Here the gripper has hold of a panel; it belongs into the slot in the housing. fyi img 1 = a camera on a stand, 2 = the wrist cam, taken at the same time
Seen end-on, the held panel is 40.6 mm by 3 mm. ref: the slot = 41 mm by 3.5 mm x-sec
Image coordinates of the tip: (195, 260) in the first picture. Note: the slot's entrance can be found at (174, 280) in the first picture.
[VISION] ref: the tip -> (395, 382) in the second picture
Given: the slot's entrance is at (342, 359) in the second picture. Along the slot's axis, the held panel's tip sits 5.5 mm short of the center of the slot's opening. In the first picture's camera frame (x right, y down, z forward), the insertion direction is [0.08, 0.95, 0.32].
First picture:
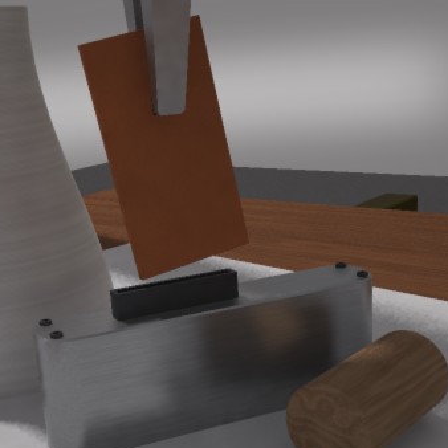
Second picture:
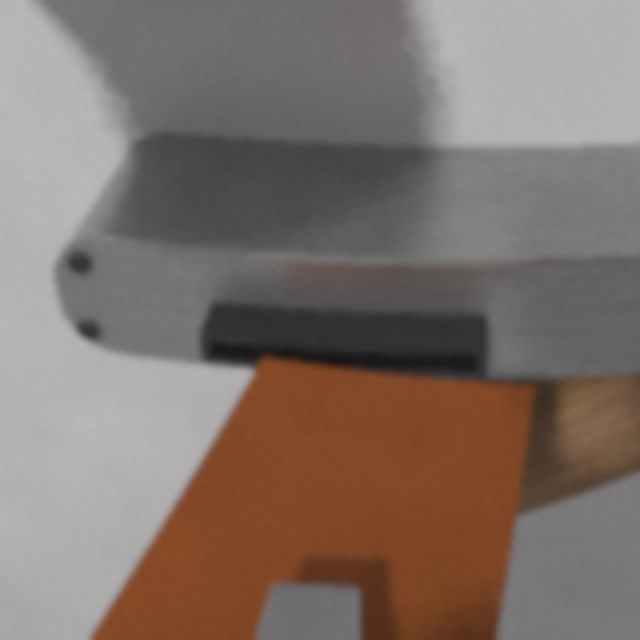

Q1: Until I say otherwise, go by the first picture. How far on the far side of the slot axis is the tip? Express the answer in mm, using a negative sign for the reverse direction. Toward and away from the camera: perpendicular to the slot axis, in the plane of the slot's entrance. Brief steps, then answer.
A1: The first picture: tip at (195, 260), slot at (174, 280)
The second picture: tip at (395, 382), slot at (342, 359)
Let g be the gap along the axis, d the offset away from the first picture's camera, and s the offset to the right in the first picture
s ≈ 7.5 mm
In the first picture it looks 6.2 mm out along the axis: 0.96 g + 0.27 d = 6.2
In the second picture it looks 2.5 mm out along the axis: 0.63 g - 0.75 d + 0.2 s = 2.5
Solving: g = 5.5 mm, d = 3.3 mm
So: +3.3
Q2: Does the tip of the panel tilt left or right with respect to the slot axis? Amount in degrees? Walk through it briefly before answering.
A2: Tip at (195, 260)
50 mm back along its center line: (159, 114)
If it were straight, that would be at (184, 109)
The difference has a component of 25.0 px left
At about 3.12 px/mm, that's 25.0 / 3.12 = 8.0 mm
Its rear end leans asin(8.0 / 50) = 9° that way, so its tip points right
So: Right, 9°
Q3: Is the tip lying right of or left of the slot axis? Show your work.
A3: Tip at (195, 260), slot at (174, 280)
Gap along the axis ≈ 5.5 mm
Pushed straight in, it lands at (196, 276)
Its miss has a component of 22.3 px right
Scale that way ≈ 2.95 px/mm
Offset = 22.3 / 2.95 = 7.6 mm
So: Right
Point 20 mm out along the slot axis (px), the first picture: (169, 222)
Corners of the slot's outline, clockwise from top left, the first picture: (115, 290), (227, 269), (231, 271), (118, 292)
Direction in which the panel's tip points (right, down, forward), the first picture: [0.23, 0.92, 0.32]
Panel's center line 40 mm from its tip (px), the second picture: (328, 562)
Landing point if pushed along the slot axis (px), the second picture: (396, 360)
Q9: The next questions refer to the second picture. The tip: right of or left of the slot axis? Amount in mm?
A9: Right, 8.2 mm
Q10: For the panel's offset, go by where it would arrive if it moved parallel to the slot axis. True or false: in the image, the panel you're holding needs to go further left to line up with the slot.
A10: True
